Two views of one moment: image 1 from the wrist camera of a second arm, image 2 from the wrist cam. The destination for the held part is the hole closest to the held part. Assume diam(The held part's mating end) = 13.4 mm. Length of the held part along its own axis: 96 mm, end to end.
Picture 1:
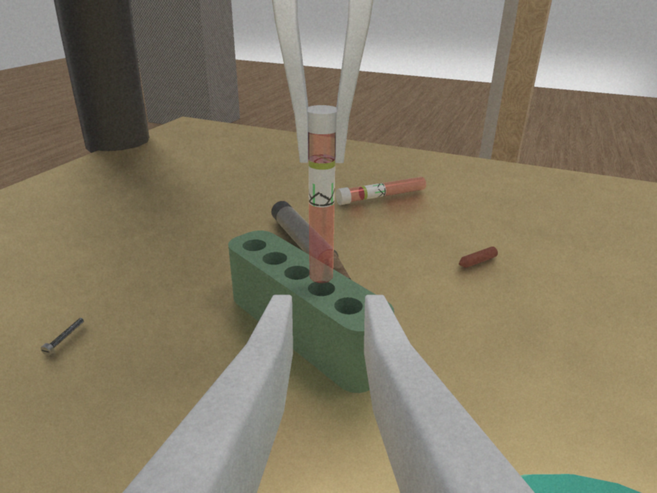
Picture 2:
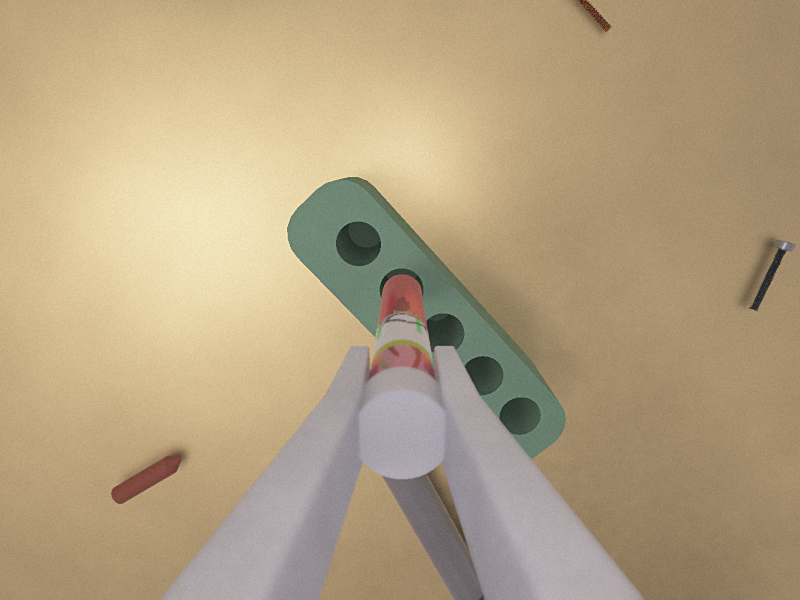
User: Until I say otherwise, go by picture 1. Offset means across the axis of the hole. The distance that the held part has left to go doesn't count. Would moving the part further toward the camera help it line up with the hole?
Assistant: No
